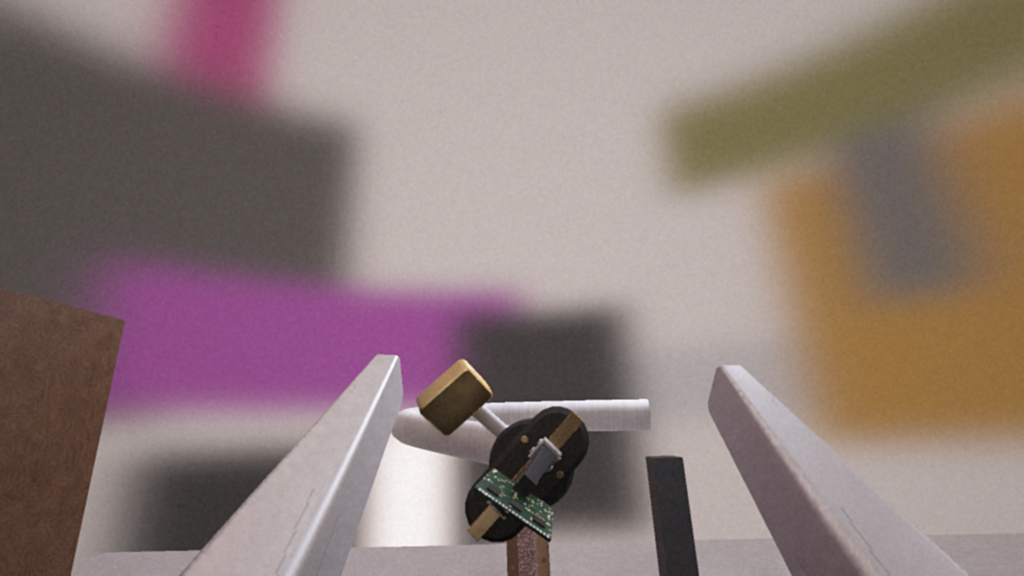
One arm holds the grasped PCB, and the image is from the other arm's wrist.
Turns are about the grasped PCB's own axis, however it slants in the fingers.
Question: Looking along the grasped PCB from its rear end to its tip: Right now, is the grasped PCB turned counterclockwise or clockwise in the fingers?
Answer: clockwise

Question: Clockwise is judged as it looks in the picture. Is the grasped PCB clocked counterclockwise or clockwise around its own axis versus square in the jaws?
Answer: counterclockwise
